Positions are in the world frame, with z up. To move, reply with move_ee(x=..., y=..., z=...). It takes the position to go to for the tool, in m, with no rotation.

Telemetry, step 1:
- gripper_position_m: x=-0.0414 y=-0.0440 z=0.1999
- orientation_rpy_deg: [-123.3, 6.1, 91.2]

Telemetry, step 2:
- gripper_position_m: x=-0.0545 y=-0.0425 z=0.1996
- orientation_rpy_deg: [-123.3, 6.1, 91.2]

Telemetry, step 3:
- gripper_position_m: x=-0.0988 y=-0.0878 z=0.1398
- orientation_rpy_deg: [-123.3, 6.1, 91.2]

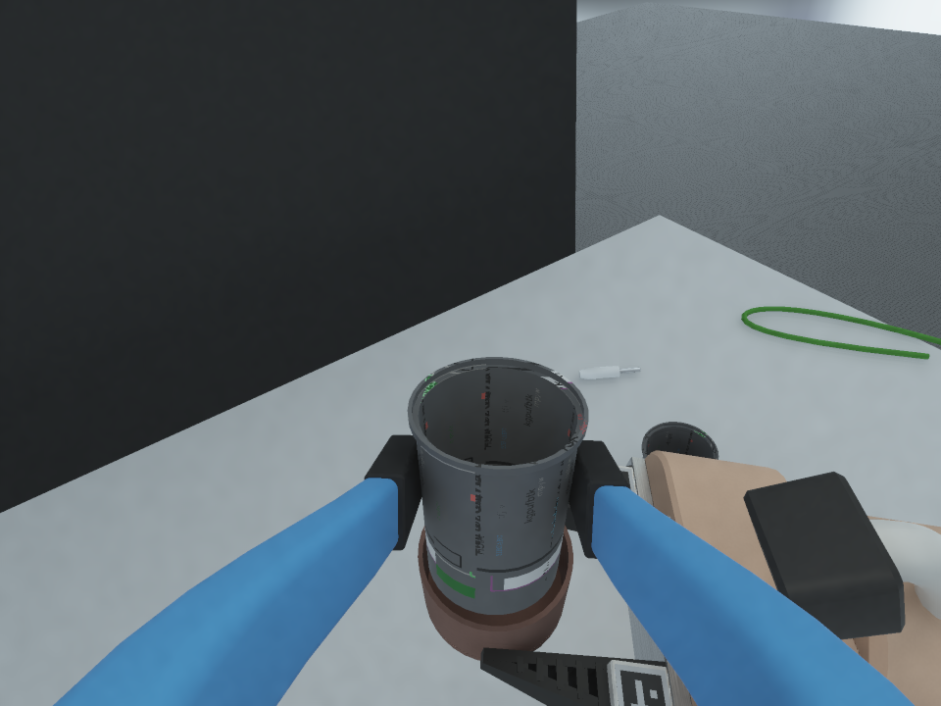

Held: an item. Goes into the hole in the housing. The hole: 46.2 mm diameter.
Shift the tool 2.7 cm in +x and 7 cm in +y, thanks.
move_ee(x=-0.0718, y=-0.0178, z=0.1398)
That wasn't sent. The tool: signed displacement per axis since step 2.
x=-0.0443 y=-0.0453 z=-0.0598
